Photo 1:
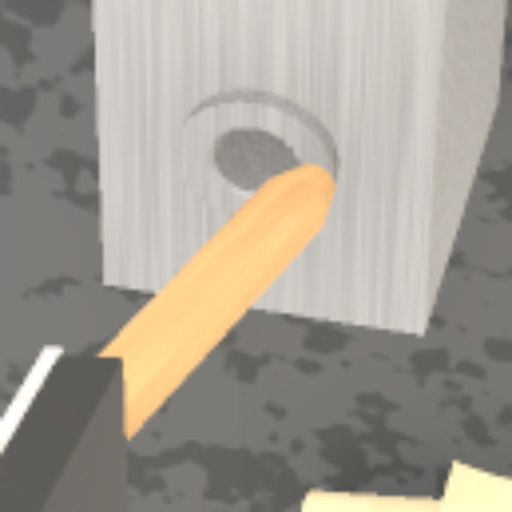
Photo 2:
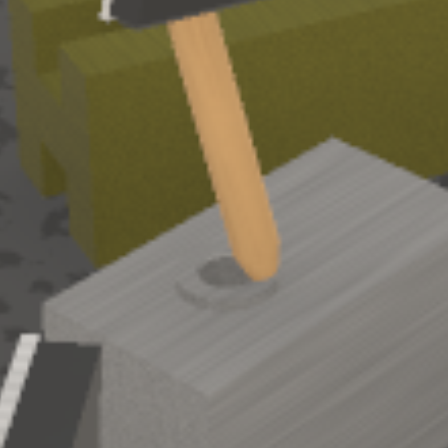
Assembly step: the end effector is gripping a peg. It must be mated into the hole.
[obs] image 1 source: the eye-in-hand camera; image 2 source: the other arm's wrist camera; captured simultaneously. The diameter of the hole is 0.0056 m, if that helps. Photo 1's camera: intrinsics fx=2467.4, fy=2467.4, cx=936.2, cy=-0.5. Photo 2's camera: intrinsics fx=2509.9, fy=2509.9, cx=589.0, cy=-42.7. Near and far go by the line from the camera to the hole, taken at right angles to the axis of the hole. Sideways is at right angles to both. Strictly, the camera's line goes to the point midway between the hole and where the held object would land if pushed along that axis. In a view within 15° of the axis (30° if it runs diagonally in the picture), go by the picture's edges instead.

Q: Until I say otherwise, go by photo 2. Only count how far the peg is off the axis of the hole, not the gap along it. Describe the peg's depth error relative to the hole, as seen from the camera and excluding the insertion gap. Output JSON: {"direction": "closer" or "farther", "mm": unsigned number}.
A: {"direction": "closer", "mm": 3}

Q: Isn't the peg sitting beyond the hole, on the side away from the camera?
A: No

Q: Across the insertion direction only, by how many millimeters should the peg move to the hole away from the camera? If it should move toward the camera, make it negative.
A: +3 mm

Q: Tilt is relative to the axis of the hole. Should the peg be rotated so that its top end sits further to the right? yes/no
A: yes

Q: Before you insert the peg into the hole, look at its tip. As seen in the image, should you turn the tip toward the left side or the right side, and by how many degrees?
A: The left side, 13 degrees

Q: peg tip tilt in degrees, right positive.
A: 13

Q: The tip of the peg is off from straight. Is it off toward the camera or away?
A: toward

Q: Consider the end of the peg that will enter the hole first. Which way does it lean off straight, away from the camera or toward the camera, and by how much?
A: Toward the camera, 12°

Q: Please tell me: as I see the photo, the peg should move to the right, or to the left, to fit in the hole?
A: To the left

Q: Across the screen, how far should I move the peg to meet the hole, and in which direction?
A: 3 mm to the left
